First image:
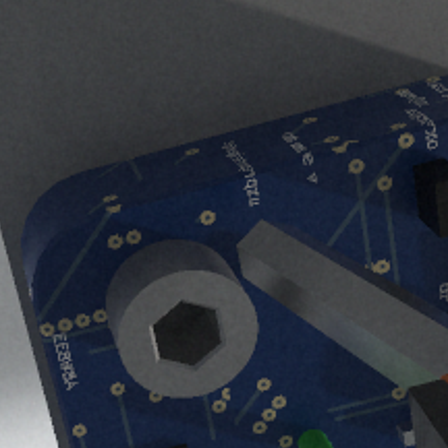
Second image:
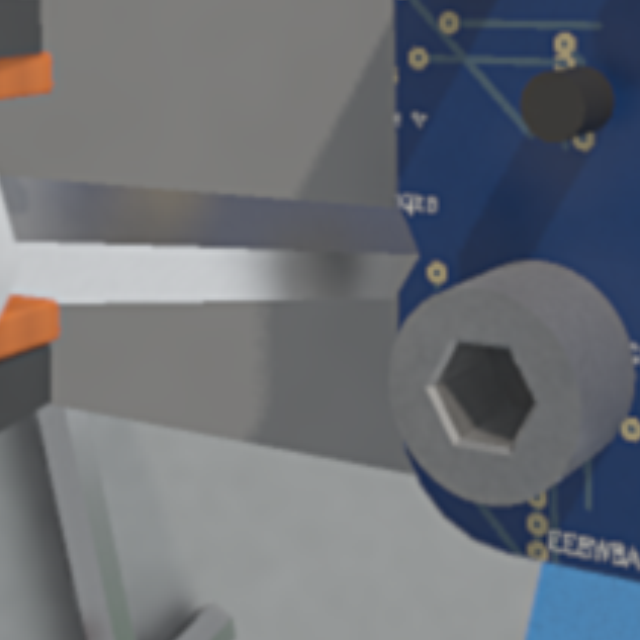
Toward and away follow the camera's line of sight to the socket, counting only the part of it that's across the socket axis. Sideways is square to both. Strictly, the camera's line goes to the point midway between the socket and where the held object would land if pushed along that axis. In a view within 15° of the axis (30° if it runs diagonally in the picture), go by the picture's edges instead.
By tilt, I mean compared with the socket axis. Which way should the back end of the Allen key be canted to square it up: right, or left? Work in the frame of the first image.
It should be canted left.
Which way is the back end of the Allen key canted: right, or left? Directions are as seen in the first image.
It's canted right.
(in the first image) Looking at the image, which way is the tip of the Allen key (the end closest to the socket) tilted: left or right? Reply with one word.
left
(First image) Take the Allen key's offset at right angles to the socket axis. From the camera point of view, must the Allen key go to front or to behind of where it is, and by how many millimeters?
To behind, 4.7 mm
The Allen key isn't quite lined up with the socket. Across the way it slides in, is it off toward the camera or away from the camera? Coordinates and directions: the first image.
toward
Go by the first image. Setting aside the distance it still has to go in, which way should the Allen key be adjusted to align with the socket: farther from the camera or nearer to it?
Farther
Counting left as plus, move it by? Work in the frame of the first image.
12.0 mm
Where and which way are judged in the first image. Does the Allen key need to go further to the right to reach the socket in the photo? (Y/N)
N
